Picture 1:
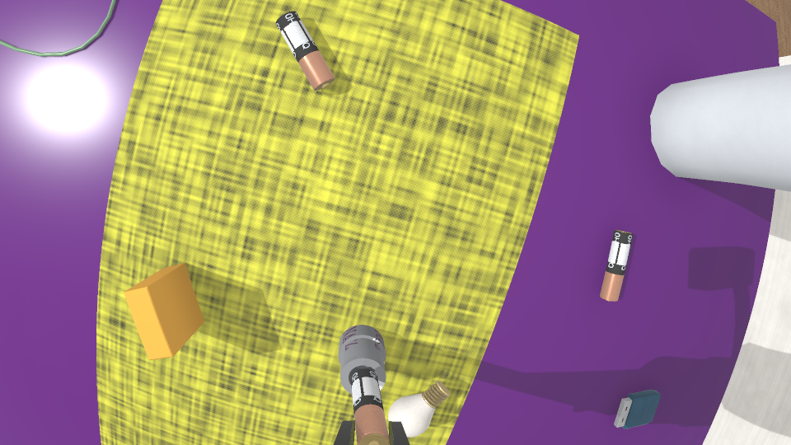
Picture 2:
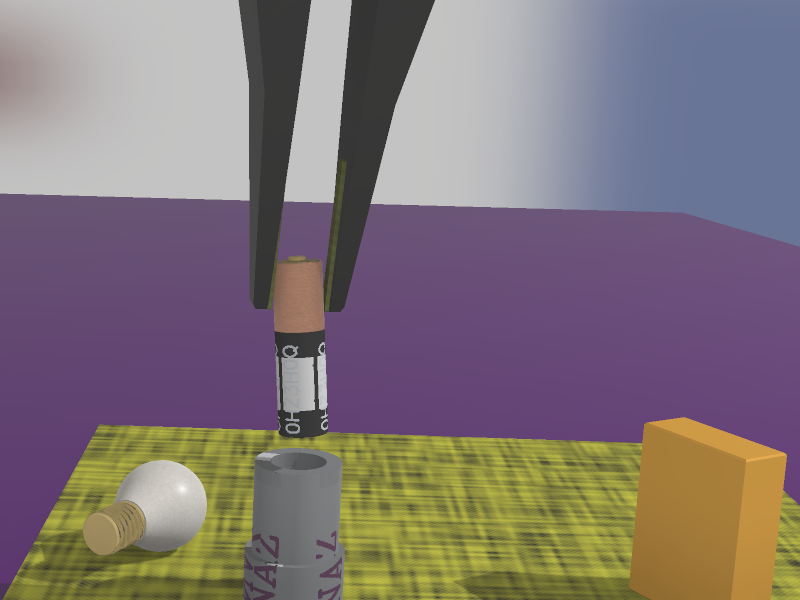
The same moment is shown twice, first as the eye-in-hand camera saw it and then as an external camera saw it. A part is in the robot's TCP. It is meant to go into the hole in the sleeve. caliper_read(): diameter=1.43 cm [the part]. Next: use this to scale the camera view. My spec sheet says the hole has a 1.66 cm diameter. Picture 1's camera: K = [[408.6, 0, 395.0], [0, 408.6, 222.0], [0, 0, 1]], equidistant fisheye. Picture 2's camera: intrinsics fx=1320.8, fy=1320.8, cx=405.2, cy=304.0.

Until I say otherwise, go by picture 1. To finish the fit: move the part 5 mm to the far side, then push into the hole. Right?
Not yet. Tilt the part's rear end 3° left and 6° to the near side, pivoting on its leading end. Then make that move, and push it straight in.
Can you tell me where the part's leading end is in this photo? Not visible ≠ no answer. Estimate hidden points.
[364, 379]
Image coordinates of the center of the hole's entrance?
[363, 378]
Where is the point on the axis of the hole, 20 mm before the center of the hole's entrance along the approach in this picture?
[364, 396]
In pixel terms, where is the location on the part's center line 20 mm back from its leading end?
[367, 402]
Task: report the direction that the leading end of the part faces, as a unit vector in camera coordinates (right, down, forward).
[-0.15, -0.24, 0.96]
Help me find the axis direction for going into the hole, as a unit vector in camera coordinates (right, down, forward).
[-0.10, -0.15, 0.98]
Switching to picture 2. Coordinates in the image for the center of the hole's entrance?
[298, 461]
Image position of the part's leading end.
[303, 433]
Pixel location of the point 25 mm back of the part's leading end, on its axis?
[300, 347]
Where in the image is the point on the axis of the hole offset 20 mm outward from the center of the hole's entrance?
[301, 395]
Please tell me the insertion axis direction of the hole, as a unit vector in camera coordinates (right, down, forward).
[-0.06, 0.98, 0.19]
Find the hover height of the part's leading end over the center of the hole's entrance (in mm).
10
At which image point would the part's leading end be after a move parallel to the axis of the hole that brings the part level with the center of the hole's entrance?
[302, 466]
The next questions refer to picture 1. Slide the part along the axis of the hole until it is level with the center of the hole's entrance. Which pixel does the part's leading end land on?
[363, 370]
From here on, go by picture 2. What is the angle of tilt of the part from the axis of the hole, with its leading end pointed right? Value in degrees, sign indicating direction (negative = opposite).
+5
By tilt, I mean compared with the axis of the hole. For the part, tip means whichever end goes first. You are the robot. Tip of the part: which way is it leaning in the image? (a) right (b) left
a
